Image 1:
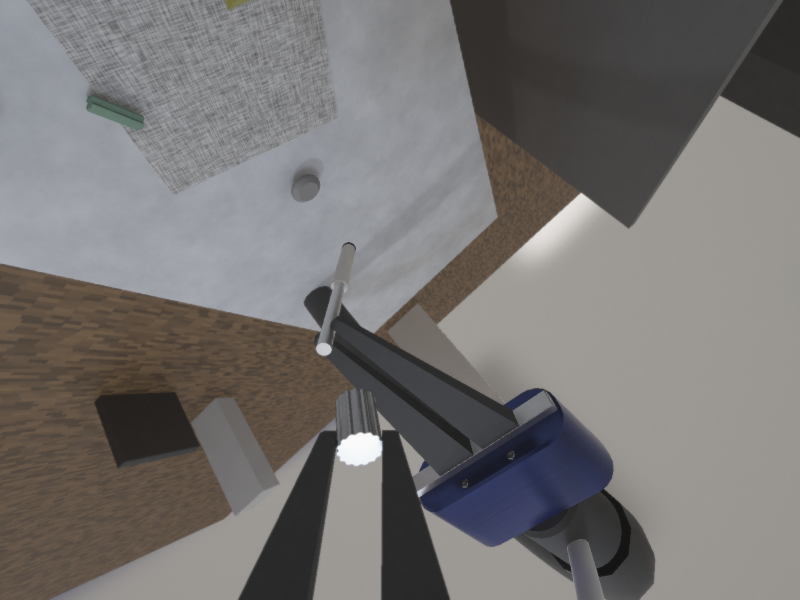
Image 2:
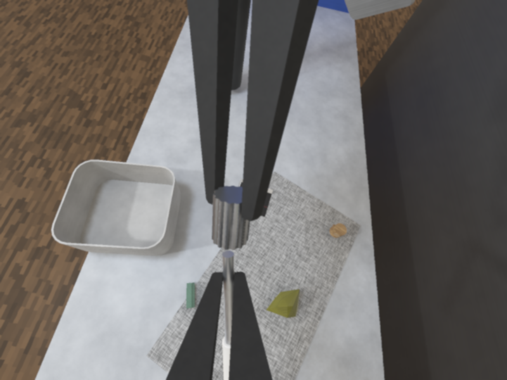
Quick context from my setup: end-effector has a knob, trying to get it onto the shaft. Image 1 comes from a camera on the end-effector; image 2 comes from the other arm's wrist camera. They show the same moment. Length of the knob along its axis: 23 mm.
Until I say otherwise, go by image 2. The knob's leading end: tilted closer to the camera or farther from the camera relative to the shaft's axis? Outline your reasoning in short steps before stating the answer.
Leading end at (230, 238)
20 mm back along its center line: (232, 201)
If it were straight, that would be at (229, 198)
The difference has a component of 2.1 px closer to the camera
At about 0.84 px/mm, that's 2.1 / 0.84 = 2.5 mm
Its rear end leans asin(2.5 / 20) = 7° that way, so its leading end points farther from the camera
Answer: farther
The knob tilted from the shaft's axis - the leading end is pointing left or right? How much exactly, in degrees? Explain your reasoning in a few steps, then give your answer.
Leading end at (230, 238)
20 mm back along its center line: (232, 201)
If it were straight, that would be at (229, 198)
The difference has a component of 3.4 px right
At about 2.28 px/mm, that's 3.4 / 2.28 = 1.5 mm
Its rear end leans asin(1.5 / 20) = 4° that way, so its leading end points left
Answer: left, 4°
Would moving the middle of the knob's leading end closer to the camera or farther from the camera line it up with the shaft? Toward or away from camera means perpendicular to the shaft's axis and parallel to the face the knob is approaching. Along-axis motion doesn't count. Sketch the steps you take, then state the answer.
Image 2: leading end at (230, 238), shaft at (228, 254)
Image 1: leading end at (355, 403), shaft at (323, 349)
Let g be the gap along the axis, d the offset away from image 2's camera, and s the offset to the right in image 2
s ≈ 1.2 mm
In image 2 it looks 7.3 mm out along the axis: 0.82 g + 0.57 d = 7.3
In image 1 it looks 18.4 mm across the axis (right is positive): -0.9 d + 0.43 s = 18.4
Solving: g = 22.7 mm, d = -19.9 mm
Answer: farther
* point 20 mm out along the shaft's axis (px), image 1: (316, 377)
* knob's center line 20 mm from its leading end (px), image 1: (359, 442)
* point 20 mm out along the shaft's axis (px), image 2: (227, 223)
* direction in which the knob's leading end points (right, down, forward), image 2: [-0.10, 0.90, 0.42]
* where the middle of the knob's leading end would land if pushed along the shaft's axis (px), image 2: (230, 277)
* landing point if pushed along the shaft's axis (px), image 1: (358, 370)
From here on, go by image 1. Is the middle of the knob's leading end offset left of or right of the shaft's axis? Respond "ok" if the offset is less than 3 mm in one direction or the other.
right
